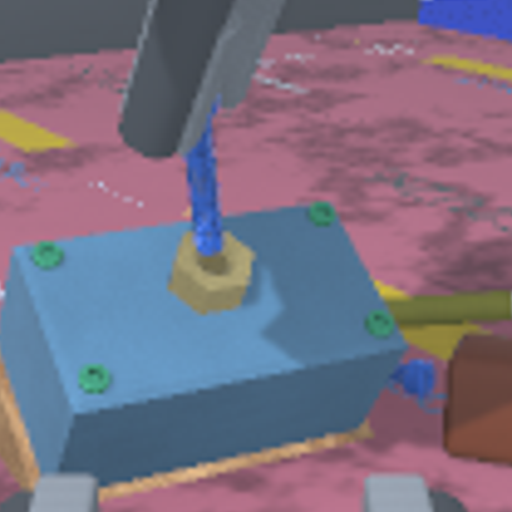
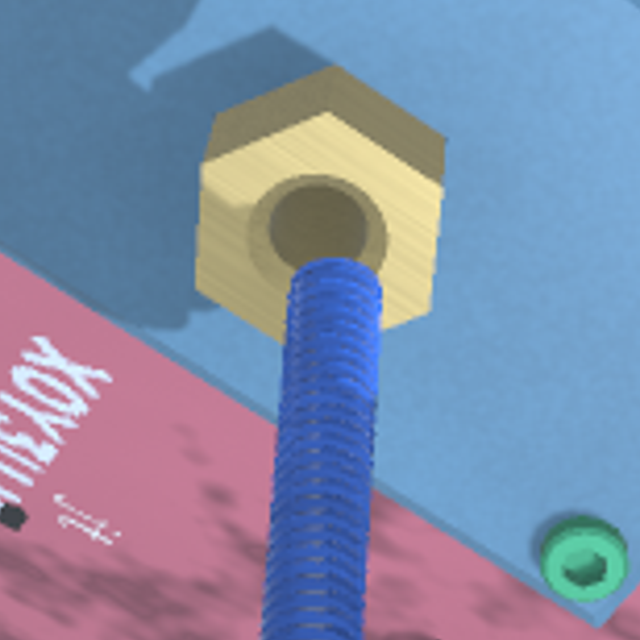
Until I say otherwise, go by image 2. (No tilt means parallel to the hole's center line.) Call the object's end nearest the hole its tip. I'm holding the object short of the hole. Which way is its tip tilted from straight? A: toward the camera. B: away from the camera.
A
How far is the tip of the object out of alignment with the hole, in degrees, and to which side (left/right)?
3 degrees, left
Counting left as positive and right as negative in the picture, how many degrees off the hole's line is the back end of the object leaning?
-3°
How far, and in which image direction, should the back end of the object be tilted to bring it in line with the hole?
3° to the left
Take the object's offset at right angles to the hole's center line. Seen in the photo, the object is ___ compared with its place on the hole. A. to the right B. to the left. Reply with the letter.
A
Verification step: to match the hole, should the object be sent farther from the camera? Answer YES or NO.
NO
